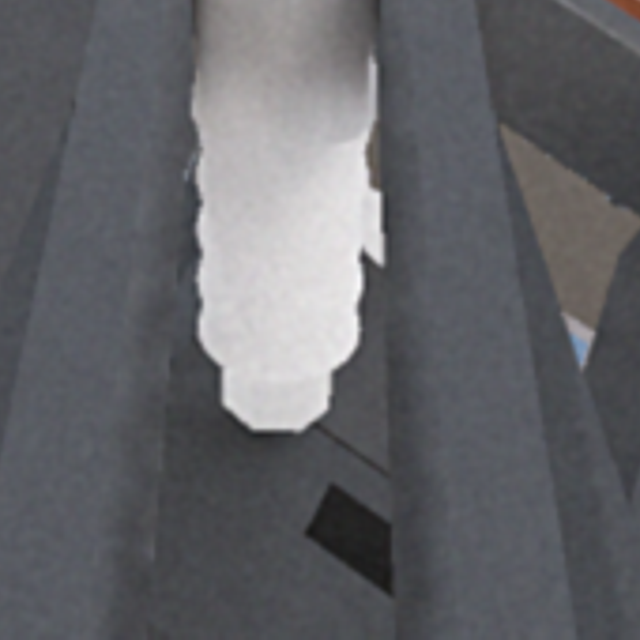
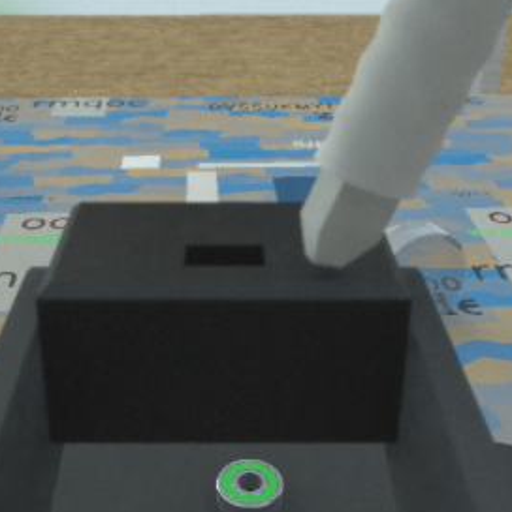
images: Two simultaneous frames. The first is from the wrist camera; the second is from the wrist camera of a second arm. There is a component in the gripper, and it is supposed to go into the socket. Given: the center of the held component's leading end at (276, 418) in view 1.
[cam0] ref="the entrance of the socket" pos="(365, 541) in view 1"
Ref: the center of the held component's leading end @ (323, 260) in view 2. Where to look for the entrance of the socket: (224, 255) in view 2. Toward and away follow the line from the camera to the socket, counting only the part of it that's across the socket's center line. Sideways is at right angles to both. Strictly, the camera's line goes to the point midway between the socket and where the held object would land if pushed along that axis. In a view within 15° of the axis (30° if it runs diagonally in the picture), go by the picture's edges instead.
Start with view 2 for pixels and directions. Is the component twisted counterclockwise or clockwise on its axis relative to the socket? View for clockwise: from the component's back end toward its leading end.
counterclockwise

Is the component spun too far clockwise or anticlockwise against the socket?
anticlockwise

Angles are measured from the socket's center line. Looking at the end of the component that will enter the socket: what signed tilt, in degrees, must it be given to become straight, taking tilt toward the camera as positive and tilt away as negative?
-2°

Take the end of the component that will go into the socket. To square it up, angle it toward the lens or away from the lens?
Away from the lens

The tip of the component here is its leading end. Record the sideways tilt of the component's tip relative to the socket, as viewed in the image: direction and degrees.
Left, 22°

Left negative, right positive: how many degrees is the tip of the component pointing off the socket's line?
-22°

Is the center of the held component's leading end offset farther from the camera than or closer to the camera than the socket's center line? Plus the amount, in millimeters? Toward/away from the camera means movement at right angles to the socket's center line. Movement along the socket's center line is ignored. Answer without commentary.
3 mm closer
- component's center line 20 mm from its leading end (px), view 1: (280, 245)
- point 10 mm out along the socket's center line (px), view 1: (416, 485)
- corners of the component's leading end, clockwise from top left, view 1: (253, 407), (300, 409), (299, 430), (252, 428)
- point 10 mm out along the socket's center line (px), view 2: (224, 174)
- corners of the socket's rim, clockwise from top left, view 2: (185, 244), (263, 244), (265, 266), (183, 266)
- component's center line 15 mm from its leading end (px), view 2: (383, 141)
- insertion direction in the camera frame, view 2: [0.00, 0.92, 0.40]
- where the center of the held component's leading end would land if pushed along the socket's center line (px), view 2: (322, 270)
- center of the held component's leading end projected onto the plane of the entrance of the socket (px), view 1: (271, 425)
